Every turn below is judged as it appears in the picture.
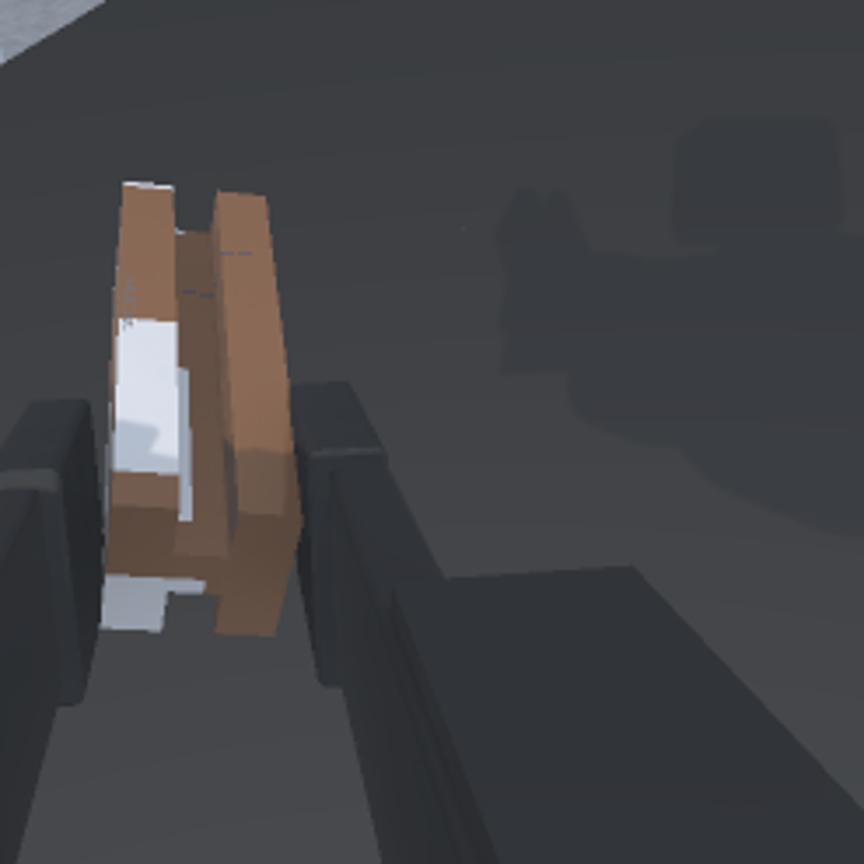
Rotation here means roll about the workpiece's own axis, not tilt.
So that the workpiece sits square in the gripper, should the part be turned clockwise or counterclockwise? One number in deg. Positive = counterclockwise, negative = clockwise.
+11

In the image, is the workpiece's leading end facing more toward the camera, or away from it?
Away
